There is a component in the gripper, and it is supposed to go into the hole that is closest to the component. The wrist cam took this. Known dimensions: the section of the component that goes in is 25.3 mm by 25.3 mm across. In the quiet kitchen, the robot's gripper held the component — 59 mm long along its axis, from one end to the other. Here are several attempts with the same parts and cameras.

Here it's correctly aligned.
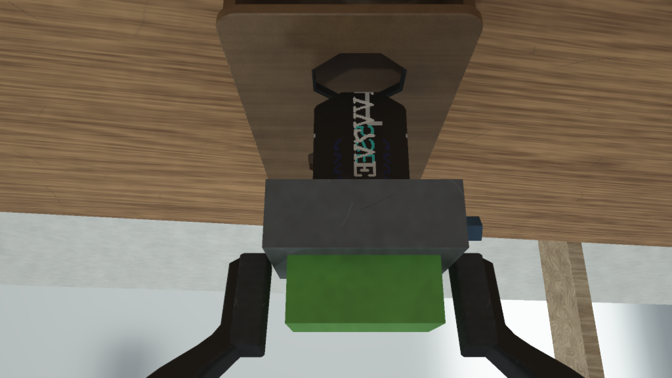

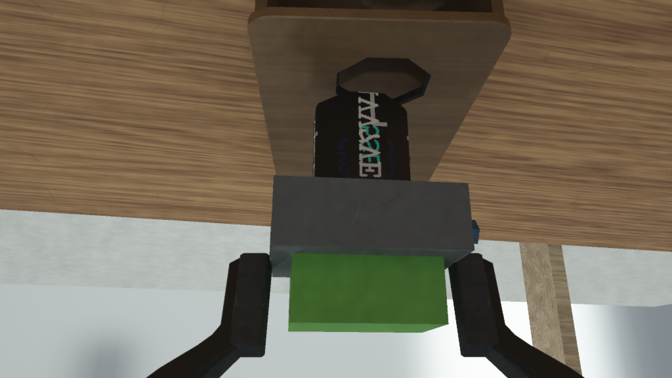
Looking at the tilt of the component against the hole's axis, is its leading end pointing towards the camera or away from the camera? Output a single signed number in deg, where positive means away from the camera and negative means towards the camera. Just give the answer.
0
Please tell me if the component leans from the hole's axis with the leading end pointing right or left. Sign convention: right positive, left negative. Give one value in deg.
0
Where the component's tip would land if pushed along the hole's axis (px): (358, 82)

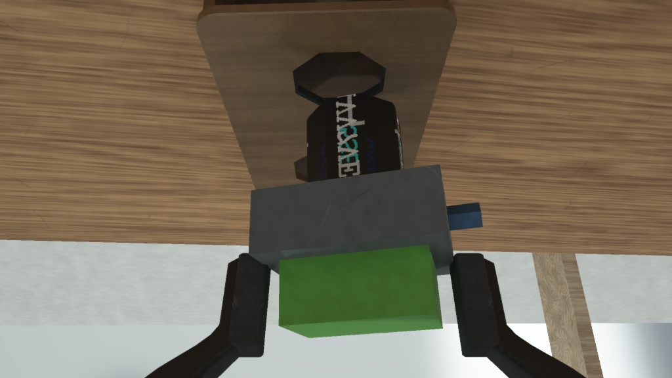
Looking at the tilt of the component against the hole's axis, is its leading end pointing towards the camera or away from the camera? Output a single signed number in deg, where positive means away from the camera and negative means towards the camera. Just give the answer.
0
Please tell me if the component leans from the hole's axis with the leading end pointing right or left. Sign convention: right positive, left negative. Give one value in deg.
0
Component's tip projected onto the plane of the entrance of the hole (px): (351, 82)

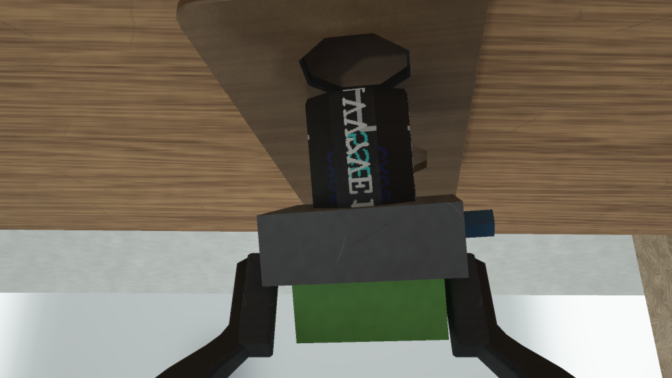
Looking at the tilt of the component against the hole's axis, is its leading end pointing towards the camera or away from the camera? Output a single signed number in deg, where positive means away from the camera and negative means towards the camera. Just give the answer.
-22
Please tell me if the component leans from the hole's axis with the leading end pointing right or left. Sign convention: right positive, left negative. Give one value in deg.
-4
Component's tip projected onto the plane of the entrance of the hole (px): (357, 77)

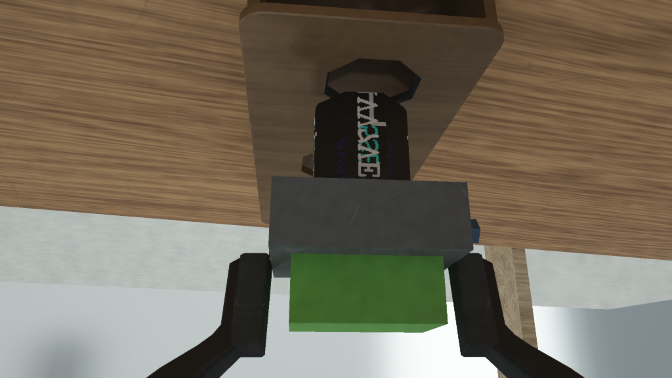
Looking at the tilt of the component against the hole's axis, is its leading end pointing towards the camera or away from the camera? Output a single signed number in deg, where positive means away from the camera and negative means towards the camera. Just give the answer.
0
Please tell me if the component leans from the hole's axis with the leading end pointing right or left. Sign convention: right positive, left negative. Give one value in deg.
0
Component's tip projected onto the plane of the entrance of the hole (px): (358, 85)

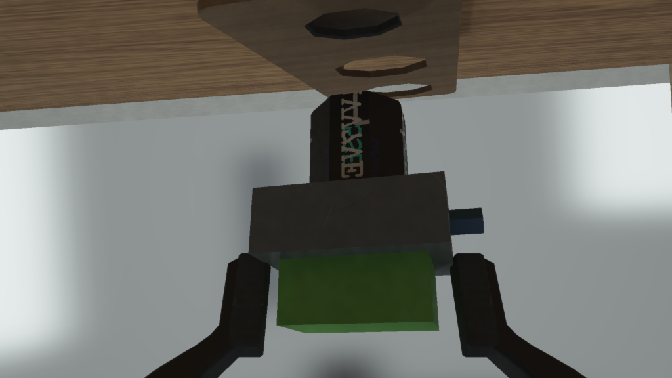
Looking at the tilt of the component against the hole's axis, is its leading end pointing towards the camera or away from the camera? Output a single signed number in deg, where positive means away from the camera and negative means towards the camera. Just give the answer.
22
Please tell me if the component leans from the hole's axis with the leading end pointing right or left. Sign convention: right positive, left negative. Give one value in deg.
2
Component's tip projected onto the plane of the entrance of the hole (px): (352, 23)

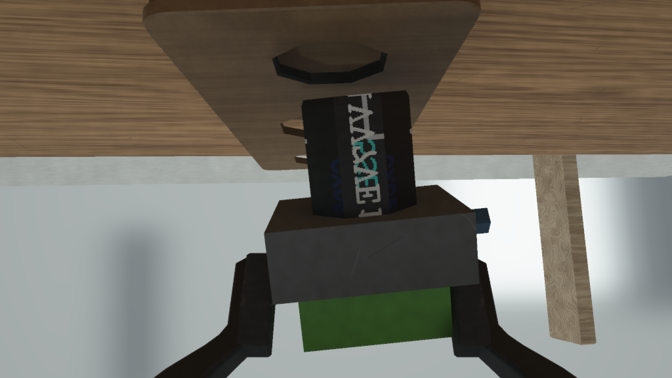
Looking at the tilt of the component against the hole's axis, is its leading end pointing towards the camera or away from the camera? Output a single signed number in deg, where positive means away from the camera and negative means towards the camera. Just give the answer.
-17
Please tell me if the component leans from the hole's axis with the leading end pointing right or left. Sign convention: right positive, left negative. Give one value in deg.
-3
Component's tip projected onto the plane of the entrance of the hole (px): (351, 64)

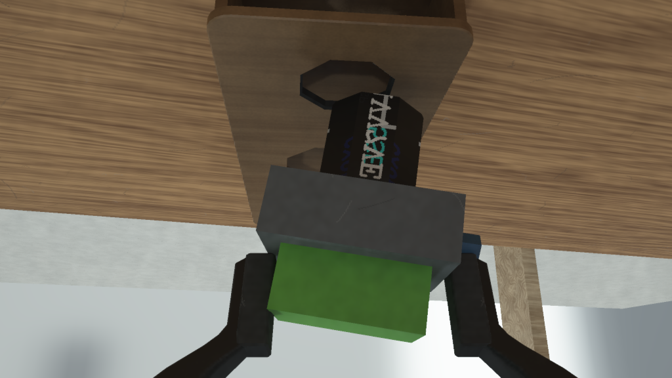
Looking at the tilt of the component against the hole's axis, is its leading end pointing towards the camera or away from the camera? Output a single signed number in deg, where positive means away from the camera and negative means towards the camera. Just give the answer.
1
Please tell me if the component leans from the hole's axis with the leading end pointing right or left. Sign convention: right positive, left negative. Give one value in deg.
9
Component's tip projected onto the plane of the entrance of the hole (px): (376, 87)
